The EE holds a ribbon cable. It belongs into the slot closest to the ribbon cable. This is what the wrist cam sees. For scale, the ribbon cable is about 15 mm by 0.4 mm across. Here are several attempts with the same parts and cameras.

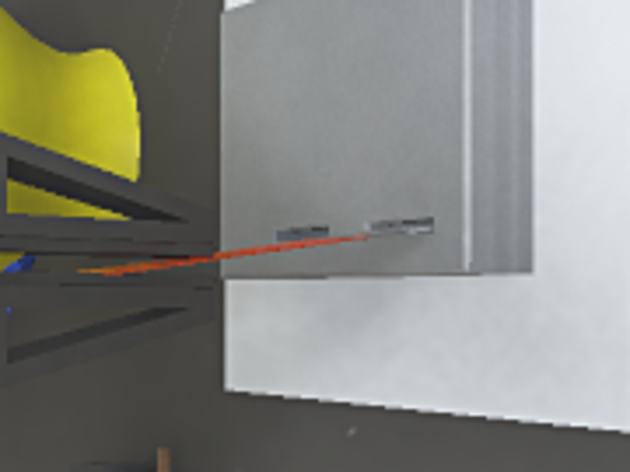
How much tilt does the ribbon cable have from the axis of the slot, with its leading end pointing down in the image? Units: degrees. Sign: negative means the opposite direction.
-8.5
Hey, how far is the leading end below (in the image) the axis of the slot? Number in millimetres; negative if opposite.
0
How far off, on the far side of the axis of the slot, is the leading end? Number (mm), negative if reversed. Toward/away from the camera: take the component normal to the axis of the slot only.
-4
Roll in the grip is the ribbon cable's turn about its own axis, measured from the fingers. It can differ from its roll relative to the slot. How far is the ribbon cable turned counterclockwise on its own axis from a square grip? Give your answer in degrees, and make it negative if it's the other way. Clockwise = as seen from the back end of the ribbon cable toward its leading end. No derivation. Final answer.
+0.3
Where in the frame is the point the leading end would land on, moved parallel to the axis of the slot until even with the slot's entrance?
(415, 231)

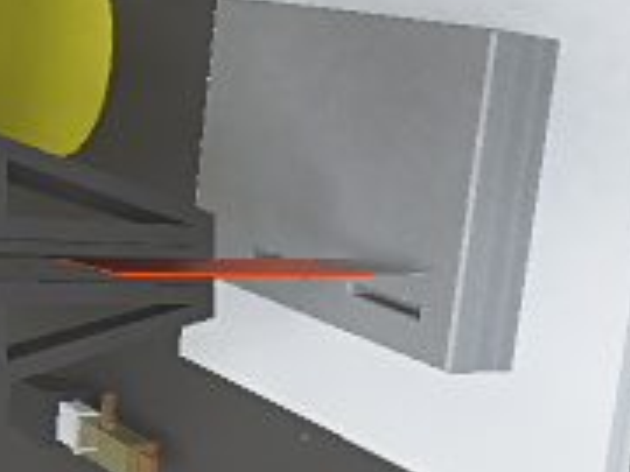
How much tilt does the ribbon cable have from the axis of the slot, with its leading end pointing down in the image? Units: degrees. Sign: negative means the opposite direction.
-0.7
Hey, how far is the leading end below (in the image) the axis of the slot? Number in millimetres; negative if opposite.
-4
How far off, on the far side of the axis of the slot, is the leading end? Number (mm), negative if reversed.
-5
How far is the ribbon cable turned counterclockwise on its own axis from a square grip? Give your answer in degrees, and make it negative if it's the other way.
-8.5
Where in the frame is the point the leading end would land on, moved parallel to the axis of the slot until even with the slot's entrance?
(406, 267)

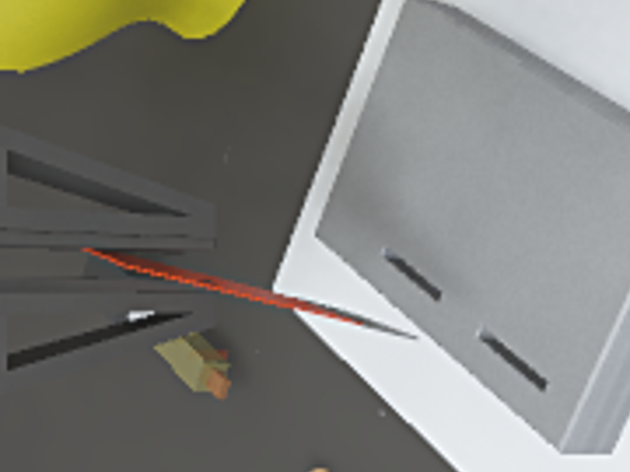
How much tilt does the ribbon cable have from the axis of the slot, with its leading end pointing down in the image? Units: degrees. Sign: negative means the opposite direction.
+6.7
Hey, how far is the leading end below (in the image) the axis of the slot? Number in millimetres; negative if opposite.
-3
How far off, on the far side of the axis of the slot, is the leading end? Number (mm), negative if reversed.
+2
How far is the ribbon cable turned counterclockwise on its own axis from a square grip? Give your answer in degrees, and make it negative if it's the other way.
-13.6
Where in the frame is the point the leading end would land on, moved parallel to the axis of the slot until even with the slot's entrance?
(502, 336)

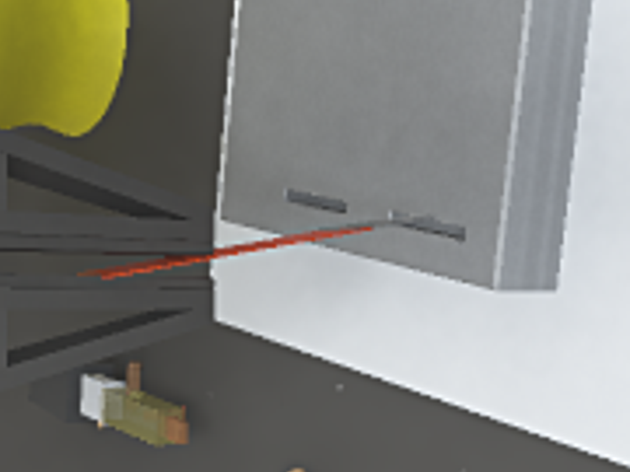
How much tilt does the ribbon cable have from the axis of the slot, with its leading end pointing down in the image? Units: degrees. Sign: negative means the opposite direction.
-11.2
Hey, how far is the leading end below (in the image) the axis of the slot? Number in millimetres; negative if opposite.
-1
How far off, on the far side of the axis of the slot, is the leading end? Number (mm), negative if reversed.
-3
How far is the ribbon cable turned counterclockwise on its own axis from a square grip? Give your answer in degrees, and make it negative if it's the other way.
-0.4
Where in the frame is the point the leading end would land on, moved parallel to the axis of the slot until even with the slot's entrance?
(439, 220)
